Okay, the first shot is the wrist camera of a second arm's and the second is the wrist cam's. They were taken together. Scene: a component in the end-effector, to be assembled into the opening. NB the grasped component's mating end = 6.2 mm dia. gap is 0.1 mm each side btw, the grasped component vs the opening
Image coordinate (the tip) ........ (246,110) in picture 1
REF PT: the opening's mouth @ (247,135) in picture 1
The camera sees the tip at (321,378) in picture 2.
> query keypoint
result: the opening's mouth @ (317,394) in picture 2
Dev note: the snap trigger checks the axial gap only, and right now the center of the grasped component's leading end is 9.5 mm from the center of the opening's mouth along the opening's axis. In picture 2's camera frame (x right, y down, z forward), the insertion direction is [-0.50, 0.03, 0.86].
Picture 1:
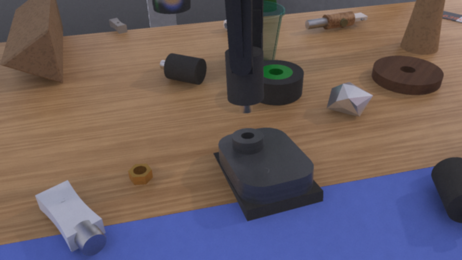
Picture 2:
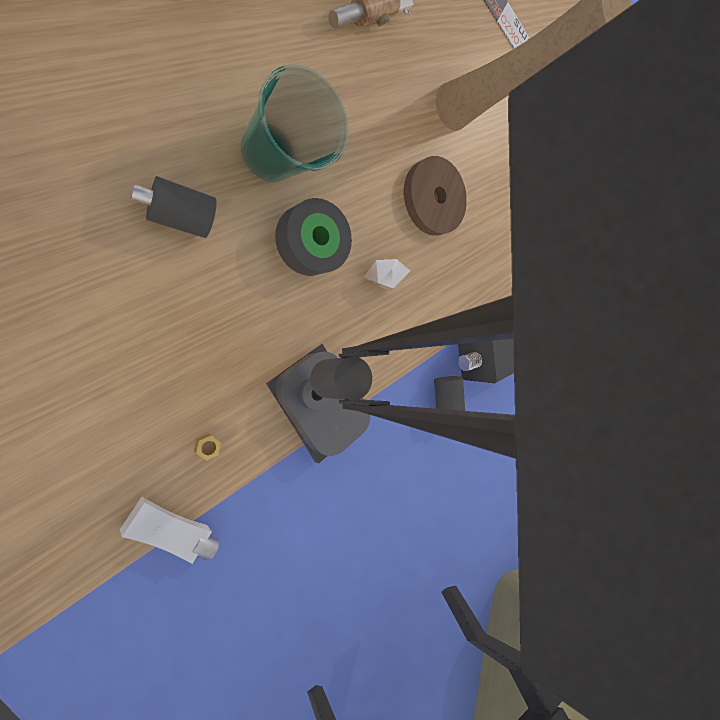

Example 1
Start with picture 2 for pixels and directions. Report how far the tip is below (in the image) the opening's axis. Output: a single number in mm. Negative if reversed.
-7
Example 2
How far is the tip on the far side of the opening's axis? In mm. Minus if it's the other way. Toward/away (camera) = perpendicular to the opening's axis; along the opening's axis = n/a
-2
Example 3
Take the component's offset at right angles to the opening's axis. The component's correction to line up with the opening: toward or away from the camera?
Away
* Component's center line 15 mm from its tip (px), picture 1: (245,81)
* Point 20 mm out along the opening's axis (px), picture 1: (246,97)
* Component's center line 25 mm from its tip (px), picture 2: (348,378)
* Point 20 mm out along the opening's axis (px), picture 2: (337,395)
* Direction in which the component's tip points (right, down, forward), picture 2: [-0.50, 0.03, 0.86]
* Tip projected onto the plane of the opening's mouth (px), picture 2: (313,378)
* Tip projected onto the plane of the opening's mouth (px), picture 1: (246,128)
